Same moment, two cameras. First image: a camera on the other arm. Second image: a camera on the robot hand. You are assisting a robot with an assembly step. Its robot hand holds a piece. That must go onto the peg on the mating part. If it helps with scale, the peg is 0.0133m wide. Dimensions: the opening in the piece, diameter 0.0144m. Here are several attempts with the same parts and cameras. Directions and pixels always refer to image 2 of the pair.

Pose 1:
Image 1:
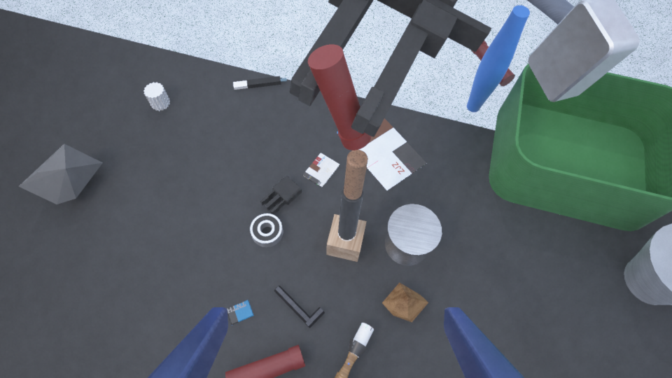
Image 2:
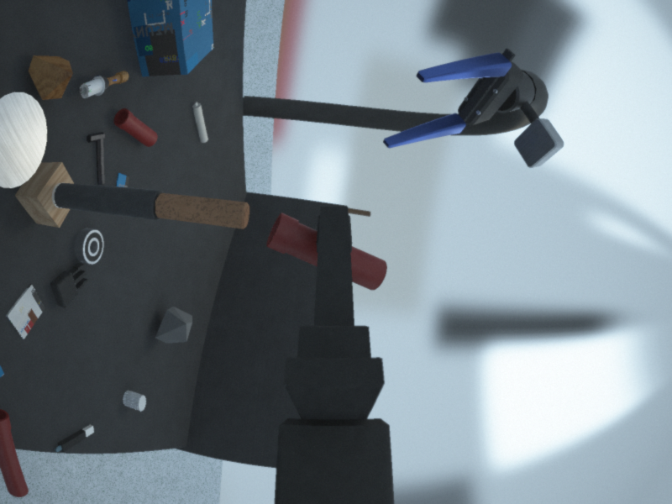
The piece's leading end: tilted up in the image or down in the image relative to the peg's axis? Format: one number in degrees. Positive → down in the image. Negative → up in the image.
-16
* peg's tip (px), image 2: (246, 215)
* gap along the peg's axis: 14.4 mm

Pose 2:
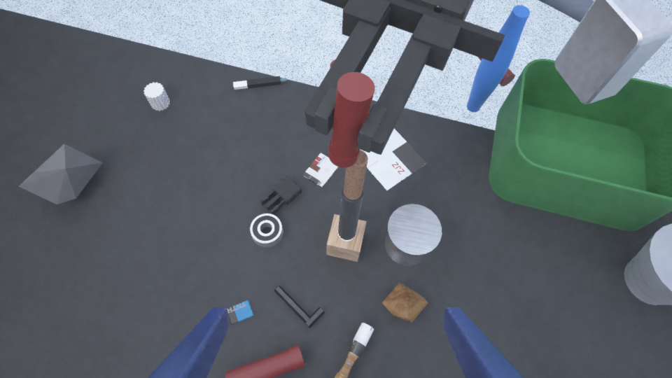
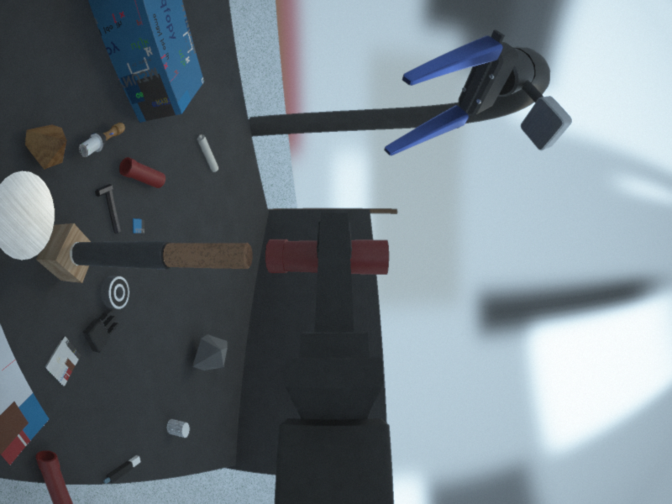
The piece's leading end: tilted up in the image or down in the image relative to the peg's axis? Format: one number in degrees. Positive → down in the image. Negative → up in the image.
-1
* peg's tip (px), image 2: (249, 255)
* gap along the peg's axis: 8.7 mm

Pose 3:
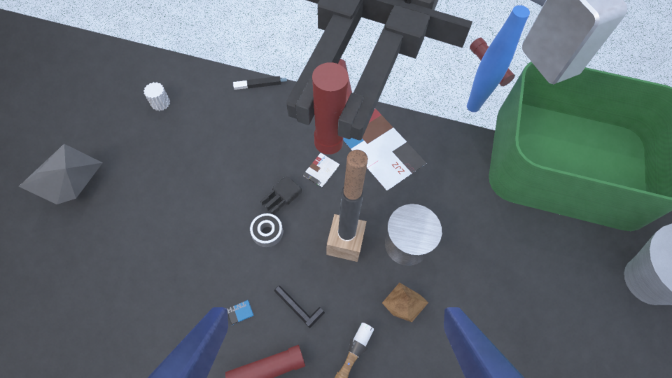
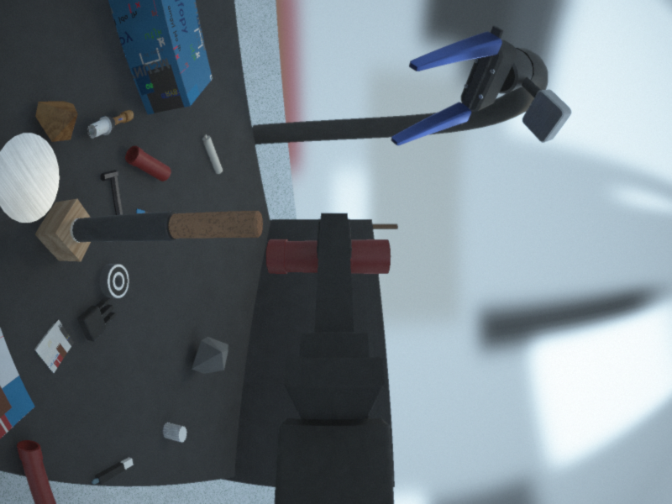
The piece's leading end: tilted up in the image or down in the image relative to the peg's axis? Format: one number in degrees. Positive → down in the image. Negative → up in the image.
0
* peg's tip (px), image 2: (259, 224)
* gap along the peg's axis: 2.3 mm
